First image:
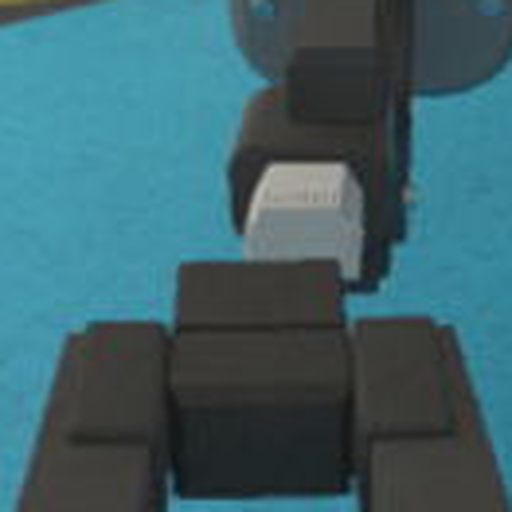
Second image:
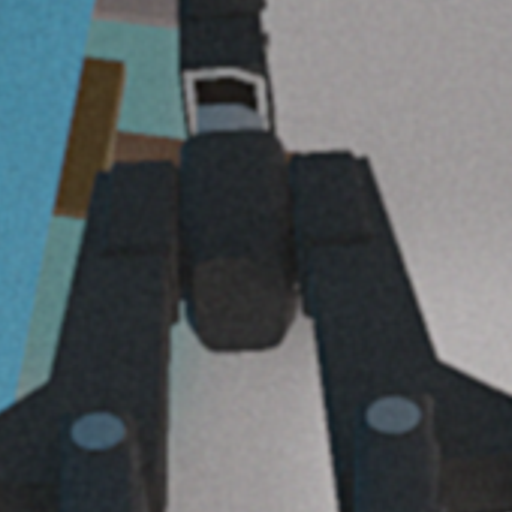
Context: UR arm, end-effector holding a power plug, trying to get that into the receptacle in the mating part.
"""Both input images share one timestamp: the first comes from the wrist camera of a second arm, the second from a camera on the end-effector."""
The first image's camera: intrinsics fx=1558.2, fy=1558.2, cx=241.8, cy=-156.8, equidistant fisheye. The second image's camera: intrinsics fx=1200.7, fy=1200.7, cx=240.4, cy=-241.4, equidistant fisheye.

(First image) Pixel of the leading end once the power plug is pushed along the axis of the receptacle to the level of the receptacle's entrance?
(304, 310)
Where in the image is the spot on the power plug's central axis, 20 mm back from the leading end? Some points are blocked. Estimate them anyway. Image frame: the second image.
(236, 226)
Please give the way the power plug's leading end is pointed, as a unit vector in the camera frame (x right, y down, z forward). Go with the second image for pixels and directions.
[-0.03, -0.23, 0.97]
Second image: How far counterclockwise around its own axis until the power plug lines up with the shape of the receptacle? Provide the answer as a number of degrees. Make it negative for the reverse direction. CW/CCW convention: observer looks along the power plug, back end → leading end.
2
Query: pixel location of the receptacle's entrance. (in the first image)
(260, 313)
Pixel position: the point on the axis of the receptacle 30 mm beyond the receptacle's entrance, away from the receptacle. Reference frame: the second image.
(239, 245)
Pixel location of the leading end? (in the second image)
(231, 143)
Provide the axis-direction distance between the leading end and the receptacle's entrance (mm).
14.0
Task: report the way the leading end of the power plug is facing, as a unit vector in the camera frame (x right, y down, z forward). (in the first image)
[-0.12, 0.24, -0.96]
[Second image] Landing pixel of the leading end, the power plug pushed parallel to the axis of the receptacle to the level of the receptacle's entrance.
(226, 85)
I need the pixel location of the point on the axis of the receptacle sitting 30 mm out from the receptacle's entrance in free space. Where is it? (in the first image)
(258, 181)
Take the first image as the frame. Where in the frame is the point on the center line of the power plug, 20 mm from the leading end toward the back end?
(314, 167)
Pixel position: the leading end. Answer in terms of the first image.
(300, 244)
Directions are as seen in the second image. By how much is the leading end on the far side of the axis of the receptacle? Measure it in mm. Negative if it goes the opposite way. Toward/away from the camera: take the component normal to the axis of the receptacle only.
-4.5
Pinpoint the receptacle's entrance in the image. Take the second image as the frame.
(227, 109)
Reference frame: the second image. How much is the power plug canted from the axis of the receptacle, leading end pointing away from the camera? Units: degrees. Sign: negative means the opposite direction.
7
